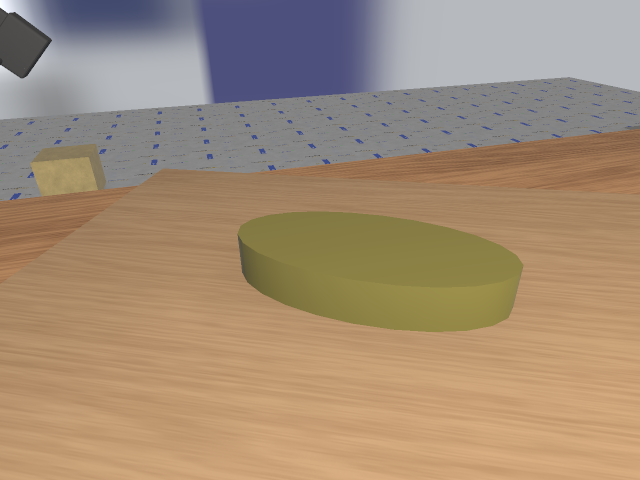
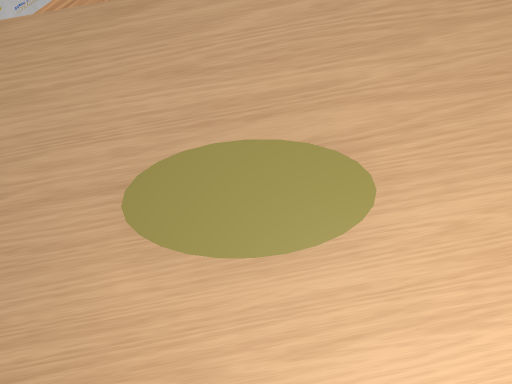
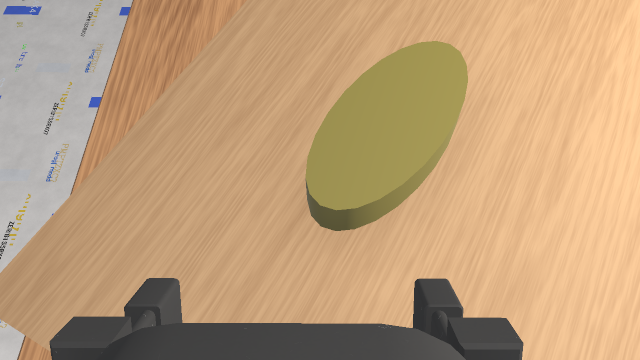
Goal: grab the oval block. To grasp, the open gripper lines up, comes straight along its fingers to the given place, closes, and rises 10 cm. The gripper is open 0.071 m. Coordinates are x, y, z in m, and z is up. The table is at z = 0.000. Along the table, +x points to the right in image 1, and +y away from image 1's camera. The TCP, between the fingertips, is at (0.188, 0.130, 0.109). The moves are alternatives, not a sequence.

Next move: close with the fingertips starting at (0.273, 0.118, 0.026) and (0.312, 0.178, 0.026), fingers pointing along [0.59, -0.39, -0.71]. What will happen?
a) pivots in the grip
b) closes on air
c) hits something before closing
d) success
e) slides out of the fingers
e

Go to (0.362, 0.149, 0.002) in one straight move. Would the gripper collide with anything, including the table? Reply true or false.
true

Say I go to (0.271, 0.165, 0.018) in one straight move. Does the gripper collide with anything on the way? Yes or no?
Yes

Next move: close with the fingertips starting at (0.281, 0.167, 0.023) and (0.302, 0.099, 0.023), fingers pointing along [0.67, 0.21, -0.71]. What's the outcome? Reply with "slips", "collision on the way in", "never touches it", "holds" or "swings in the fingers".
slips

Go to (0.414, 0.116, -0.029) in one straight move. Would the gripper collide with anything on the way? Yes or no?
Yes

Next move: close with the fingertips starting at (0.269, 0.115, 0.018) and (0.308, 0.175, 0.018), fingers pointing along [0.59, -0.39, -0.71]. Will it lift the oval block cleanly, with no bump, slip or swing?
No.

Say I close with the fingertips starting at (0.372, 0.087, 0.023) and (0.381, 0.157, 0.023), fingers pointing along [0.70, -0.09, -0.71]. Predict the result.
It's held firmly, and lifts cleanly.
